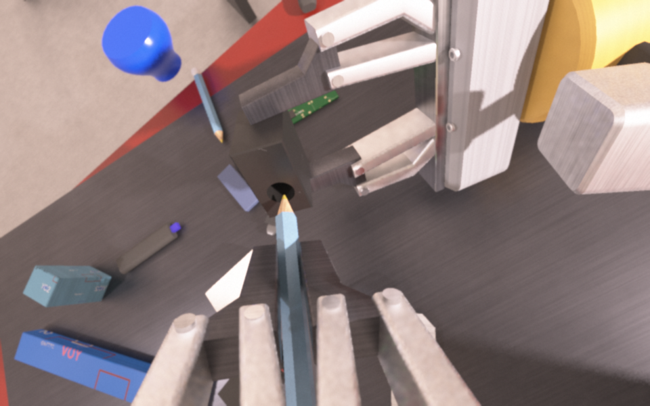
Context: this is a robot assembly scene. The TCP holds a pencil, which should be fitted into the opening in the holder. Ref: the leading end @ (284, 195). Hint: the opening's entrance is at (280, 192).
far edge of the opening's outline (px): (280, 202)
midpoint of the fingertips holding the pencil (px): (289, 258)
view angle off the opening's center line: 44 deg
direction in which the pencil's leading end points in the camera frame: [-0.15, -0.80, 0.58]
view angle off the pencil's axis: 52 deg

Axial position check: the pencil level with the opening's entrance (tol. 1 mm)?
yes
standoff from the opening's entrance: 0.0007 m
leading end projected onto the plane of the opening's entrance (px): (284, 194)

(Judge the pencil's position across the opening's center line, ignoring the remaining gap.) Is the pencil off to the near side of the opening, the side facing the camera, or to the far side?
far

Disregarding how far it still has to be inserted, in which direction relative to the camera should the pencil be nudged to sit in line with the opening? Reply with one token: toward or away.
toward

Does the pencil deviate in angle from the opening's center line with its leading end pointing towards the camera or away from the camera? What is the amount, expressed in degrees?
8 deg towards

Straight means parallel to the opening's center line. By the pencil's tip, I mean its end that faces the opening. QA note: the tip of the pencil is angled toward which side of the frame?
Left
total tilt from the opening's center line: 8 deg
